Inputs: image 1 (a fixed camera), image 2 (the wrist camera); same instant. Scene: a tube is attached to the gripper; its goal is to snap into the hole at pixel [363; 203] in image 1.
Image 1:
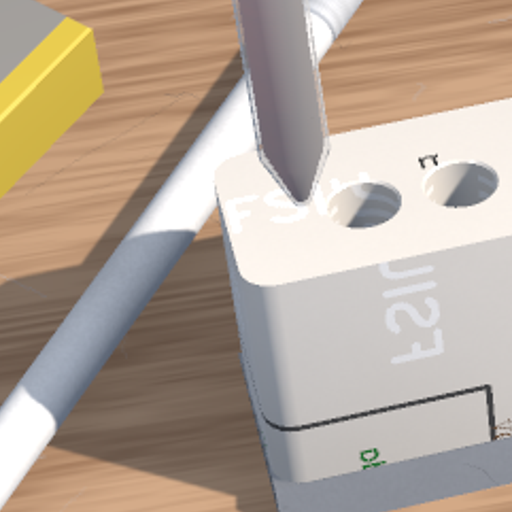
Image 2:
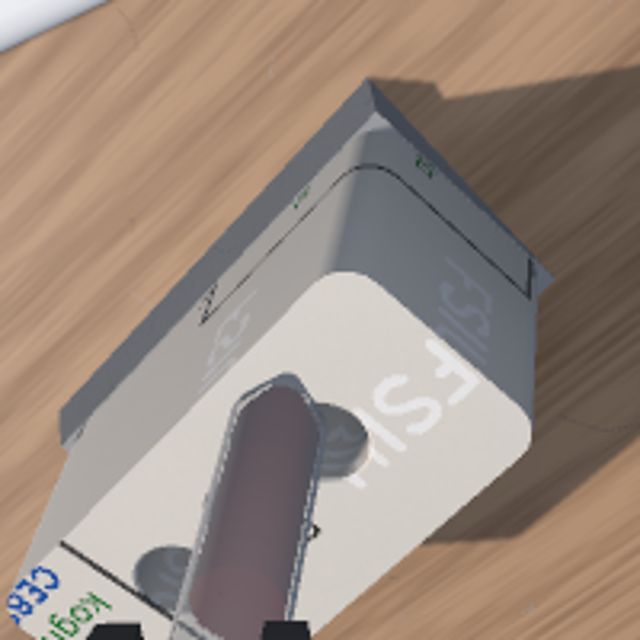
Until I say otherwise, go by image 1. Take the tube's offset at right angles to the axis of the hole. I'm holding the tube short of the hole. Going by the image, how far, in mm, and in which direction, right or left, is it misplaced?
8.9 mm, left
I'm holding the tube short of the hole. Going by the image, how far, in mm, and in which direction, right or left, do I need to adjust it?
8.9 mm, right
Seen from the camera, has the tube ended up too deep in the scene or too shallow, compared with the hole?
Too shallow
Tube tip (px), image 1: x=302, y=201
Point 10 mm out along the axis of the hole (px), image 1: x=356, y=151
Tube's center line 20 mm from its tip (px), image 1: x=284, y=91
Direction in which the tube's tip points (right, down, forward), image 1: [0.09, 0.80, 0.60]
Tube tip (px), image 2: x=288, y=382
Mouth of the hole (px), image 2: x=325, y=443
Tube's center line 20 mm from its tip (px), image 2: x=265, y=482
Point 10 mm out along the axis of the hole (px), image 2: x=315, y=489
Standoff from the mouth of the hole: 12.4 mm
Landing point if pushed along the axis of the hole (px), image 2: x=302, y=328
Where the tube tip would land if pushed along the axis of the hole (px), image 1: x=311, y=266
